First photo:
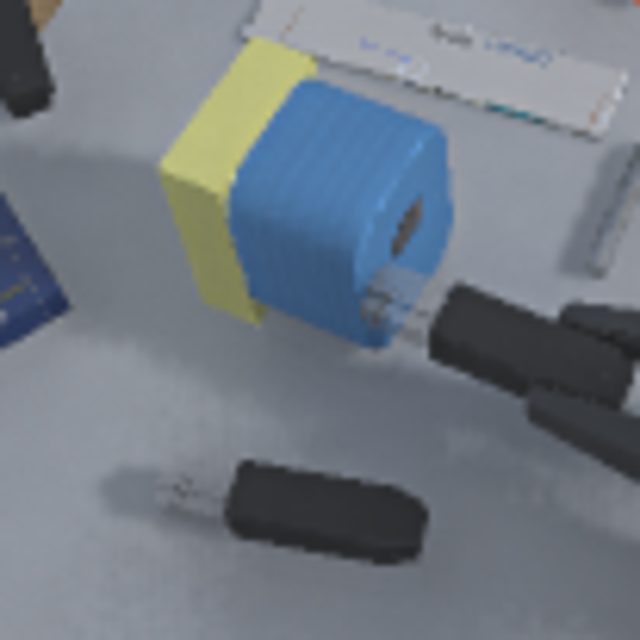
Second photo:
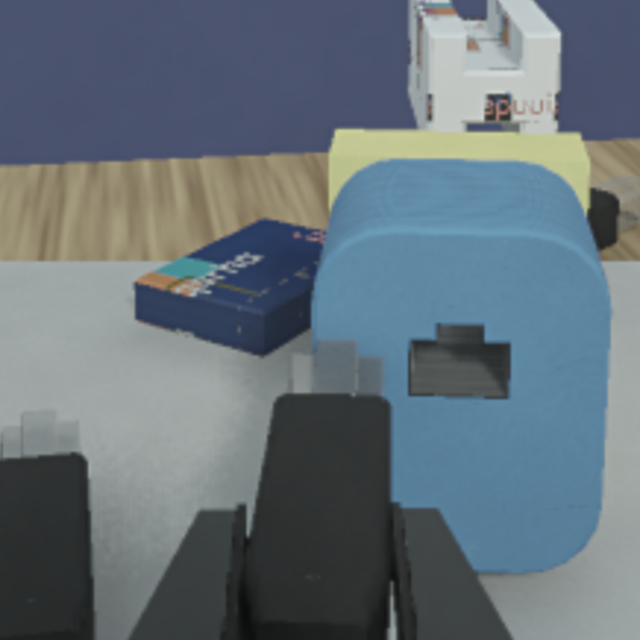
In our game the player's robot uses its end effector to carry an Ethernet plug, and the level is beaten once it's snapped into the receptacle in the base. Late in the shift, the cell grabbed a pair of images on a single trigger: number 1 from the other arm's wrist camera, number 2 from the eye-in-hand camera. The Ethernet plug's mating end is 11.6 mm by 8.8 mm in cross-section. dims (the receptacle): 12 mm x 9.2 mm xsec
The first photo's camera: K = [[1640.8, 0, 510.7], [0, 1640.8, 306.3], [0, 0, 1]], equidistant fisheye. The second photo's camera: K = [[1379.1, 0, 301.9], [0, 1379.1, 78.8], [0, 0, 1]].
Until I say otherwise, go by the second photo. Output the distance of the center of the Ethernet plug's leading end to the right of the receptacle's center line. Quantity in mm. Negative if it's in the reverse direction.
-15
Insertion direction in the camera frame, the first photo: [-0.90, -0.37, 0.24]
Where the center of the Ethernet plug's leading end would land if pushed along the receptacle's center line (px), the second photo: (338, 376)
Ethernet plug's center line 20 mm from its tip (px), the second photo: (330, 462)
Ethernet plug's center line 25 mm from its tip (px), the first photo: (488, 338)
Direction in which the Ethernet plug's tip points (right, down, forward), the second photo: [0.07, -0.27, 0.96]
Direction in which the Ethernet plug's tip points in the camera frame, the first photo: [-0.91, -0.37, 0.20]
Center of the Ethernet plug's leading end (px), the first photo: (374, 291)
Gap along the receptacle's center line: 0 mm
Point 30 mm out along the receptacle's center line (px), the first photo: (542, 283)
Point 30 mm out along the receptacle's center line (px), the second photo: (463, 493)
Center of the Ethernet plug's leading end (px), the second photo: (338, 378)
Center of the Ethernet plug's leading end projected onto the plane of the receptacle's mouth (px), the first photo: (372, 290)

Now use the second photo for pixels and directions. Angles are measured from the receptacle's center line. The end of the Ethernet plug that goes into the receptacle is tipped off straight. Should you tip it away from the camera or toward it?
away

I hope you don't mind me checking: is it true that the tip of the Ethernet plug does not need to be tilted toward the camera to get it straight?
Yes
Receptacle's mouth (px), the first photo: (407, 228)
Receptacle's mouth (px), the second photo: (459, 369)

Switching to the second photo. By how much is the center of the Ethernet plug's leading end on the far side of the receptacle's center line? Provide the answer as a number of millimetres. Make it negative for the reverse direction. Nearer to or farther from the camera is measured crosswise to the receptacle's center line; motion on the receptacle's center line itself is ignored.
2

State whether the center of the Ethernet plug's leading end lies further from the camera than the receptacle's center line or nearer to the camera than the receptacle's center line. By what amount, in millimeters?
2 mm further

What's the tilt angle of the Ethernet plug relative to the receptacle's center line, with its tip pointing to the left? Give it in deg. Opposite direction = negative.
1.5
